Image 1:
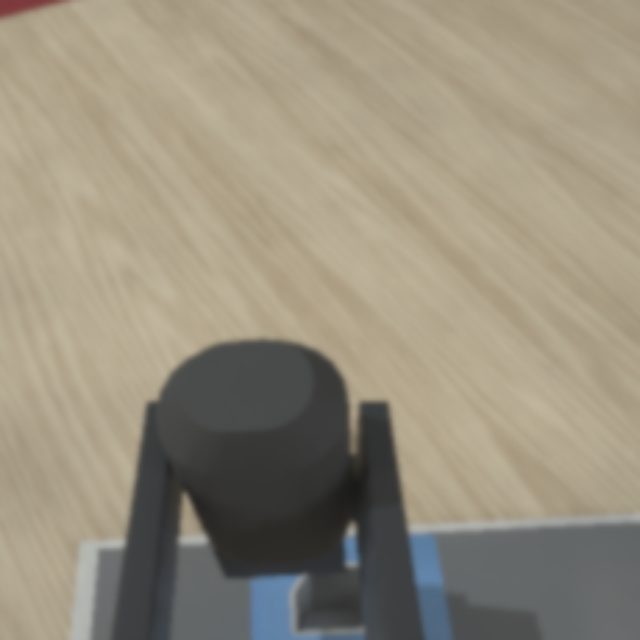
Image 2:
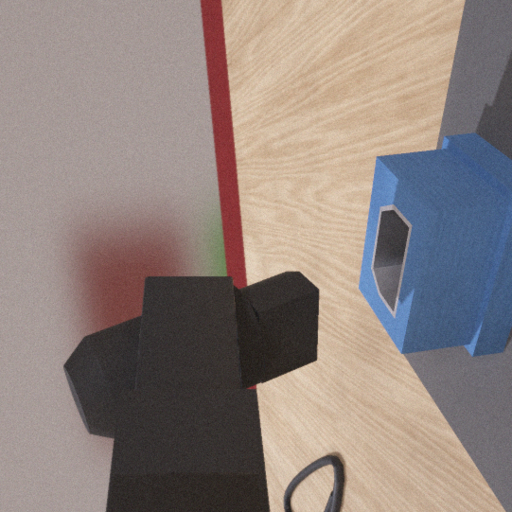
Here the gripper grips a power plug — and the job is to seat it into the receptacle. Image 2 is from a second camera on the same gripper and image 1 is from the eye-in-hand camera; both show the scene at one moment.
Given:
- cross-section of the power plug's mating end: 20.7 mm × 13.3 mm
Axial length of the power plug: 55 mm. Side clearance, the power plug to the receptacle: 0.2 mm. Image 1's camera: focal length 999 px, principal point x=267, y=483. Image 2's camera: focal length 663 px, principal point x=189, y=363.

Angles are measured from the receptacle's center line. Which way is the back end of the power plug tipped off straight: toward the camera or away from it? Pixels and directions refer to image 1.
The back end is tipped toward the camera.
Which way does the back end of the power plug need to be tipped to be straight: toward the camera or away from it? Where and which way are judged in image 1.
The back end needs to be tipped away from the camera.
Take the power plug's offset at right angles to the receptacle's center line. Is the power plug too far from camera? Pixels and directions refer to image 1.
No
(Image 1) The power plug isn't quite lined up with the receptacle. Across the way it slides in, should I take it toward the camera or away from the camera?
away
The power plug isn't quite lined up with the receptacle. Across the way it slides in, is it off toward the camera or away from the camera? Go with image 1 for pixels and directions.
toward
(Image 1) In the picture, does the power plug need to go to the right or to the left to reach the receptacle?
It needs to go to the right.
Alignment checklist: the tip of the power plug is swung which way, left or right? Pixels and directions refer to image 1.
right
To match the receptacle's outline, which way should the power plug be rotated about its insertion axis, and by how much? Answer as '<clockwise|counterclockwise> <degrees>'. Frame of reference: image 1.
counterclockwise 2
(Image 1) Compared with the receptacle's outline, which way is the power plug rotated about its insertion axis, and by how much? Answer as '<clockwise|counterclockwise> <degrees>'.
clockwise 2
